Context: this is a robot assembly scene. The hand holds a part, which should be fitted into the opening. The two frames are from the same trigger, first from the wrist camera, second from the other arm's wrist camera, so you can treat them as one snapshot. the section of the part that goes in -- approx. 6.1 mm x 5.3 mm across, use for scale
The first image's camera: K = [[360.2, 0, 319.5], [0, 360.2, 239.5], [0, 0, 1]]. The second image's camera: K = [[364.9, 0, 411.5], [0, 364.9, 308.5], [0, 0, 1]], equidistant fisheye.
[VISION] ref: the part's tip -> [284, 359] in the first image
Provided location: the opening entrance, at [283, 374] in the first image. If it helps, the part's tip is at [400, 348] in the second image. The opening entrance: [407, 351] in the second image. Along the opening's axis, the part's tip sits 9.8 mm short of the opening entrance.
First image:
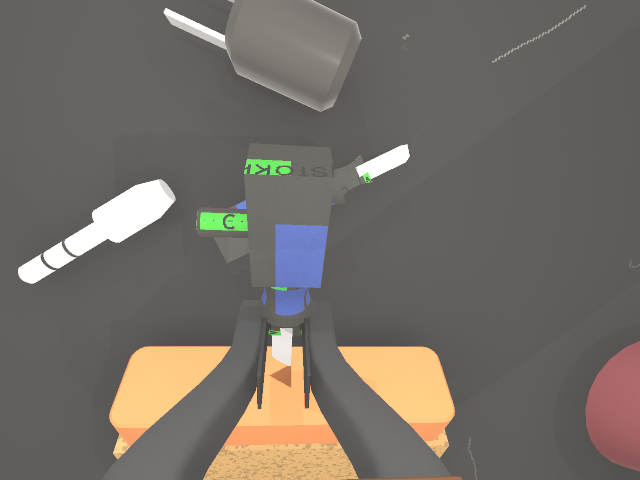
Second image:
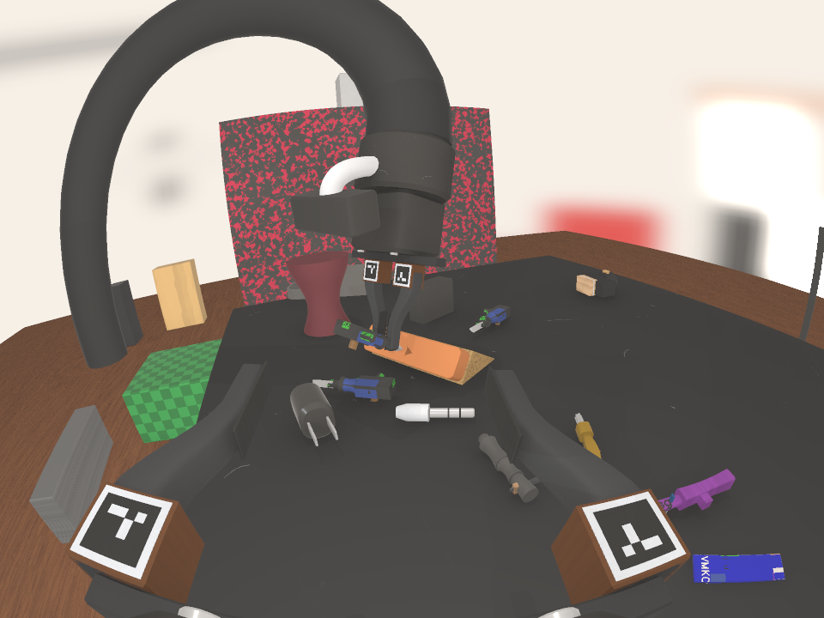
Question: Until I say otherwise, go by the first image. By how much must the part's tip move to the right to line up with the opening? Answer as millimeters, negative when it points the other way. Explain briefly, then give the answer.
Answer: Tip at [284, 359], opening at [283, 374]
Gap along the axis ≈ 9.8 mm
Pushed straight in, it lands at [284, 375]
Its miss has a component of 0.3 px to the right
Scale that way ≈ 3.28 px/mm
Offset = 0.3 / 3.28 = 0.1 mm
So: -0.1

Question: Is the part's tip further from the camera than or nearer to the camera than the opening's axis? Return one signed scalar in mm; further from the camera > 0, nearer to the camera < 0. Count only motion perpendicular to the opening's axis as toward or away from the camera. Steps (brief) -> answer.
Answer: The first image: tip at [284, 359], opening at [283, 374]
The second image: tip at [400, 348], opening at [407, 351]
Let g be the gap along the axis, d the offset away from the first image's camera, and s the offset to the right in the first image
s ≈ 0.1 mm
In the first image it looks 4.3 mm out along the axis: 0.46 g + 0.89 d = 4.3
In the second image it looks 6.2 mm out along the axis: 0.63 g - 0.01 d + 0.78 s = 6.2
Solving: g = 9.7 mm, d = -0.2 mm
So: -0.2
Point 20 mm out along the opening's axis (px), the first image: [284, 338]
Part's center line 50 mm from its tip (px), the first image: [288, 225]
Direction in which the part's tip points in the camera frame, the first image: [-0.08, 0.74, 0.67]
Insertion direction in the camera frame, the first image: [-0.08, 0.74, 0.67]
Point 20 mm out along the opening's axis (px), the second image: [392, 346]
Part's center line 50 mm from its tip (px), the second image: [356, 333]
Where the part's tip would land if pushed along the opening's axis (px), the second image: [407, 351]
